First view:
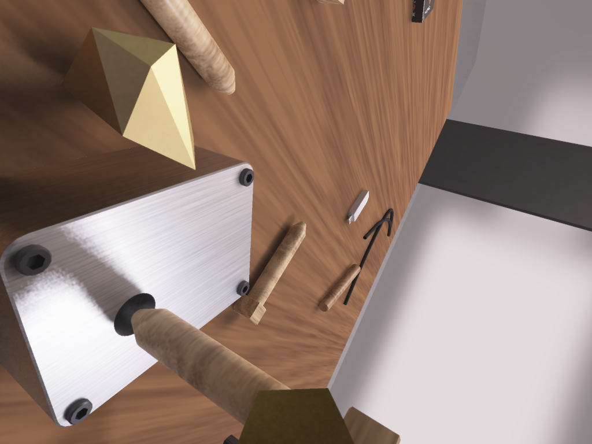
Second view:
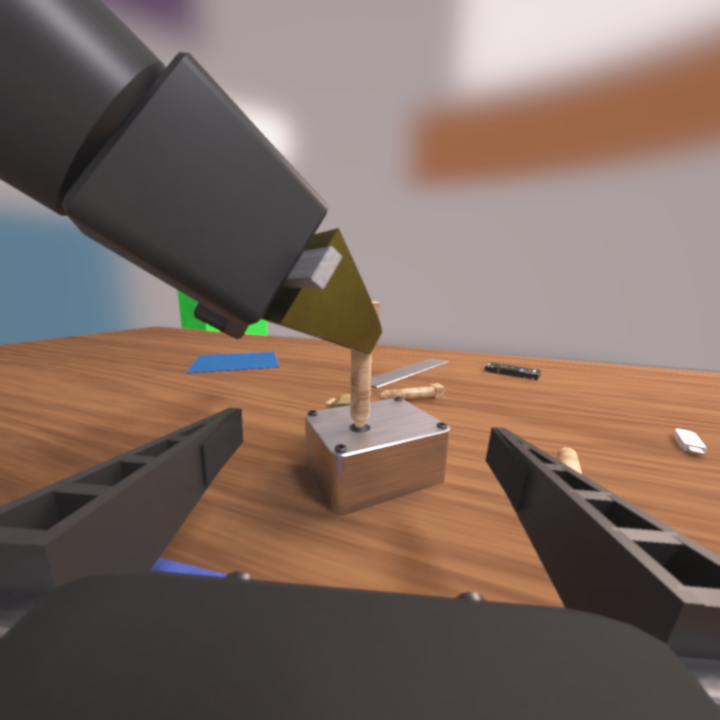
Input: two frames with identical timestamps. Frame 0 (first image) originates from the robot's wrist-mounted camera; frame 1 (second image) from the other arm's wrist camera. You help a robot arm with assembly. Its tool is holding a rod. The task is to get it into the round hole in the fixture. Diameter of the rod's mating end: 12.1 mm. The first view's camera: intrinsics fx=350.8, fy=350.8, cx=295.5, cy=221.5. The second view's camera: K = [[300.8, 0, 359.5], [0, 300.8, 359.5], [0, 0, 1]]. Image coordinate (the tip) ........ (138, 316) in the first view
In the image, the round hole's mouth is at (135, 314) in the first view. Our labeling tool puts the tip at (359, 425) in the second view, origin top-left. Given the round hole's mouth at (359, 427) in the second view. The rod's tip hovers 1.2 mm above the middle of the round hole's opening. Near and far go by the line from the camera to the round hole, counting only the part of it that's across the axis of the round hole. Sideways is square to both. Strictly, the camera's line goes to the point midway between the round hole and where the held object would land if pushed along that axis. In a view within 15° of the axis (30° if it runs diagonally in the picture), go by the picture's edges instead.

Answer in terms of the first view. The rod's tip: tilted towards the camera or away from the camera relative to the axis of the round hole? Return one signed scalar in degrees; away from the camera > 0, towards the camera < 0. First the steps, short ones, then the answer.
If it were straight, the rod would be seen about 50° from end-on
It's seen about 50° from end-on
Its tail end leans 50 - 50 = 0°
Final answer: 0
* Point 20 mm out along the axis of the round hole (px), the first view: (182, 347)
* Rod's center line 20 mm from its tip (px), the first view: (185, 349)
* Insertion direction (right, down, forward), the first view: [-0.84, -0.33, 0.44]
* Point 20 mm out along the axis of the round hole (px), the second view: (360, 397)
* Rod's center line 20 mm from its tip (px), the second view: (360, 395)
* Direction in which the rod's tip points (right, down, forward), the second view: [-0.02, 0.97, 0.23]
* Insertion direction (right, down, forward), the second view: [-0.02, 0.97, 0.23]
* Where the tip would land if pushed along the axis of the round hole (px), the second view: (359, 427)
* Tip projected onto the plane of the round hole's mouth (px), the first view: (135, 314)
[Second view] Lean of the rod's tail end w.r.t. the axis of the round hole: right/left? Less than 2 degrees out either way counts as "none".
none
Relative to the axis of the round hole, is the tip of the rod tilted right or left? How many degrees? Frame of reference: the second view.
0 degrees
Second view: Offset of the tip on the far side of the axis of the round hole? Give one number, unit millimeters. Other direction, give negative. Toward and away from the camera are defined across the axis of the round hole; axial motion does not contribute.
-0.1
